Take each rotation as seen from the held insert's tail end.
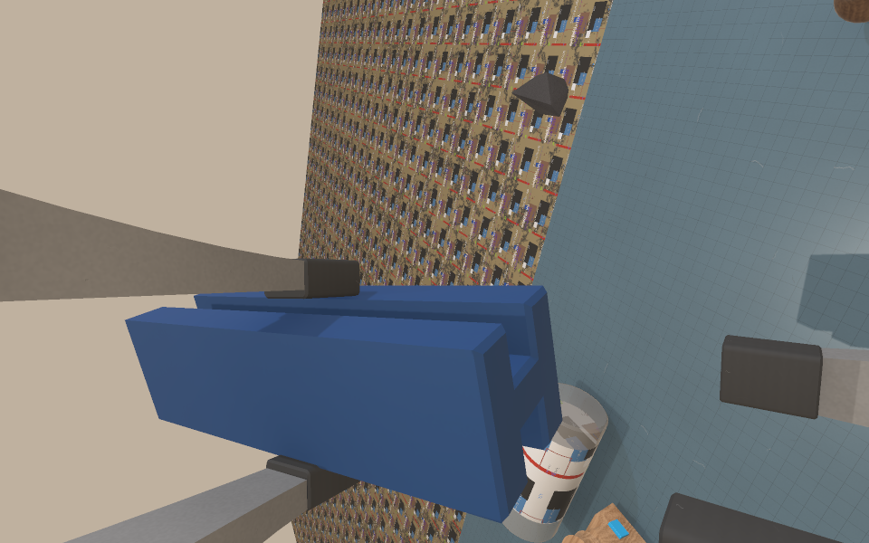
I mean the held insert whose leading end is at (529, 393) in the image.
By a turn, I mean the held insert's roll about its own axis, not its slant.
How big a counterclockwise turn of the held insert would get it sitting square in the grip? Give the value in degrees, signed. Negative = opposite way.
17
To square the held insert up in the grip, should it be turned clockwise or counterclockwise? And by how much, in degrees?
17° counterclockwise
